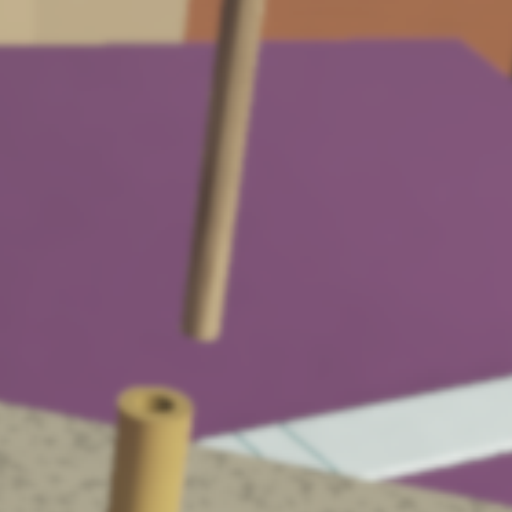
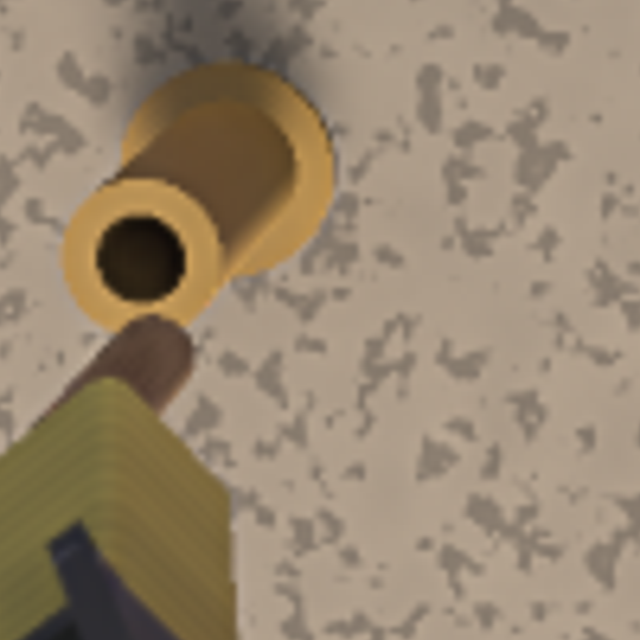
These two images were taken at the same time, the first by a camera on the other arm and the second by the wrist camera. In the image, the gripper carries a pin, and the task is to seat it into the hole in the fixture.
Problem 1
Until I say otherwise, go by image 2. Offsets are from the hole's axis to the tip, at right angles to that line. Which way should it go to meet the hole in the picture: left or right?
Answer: Left

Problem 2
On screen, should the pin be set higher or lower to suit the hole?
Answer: higher

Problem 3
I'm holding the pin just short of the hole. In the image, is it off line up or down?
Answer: down

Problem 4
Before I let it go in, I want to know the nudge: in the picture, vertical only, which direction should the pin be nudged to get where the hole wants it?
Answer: Up
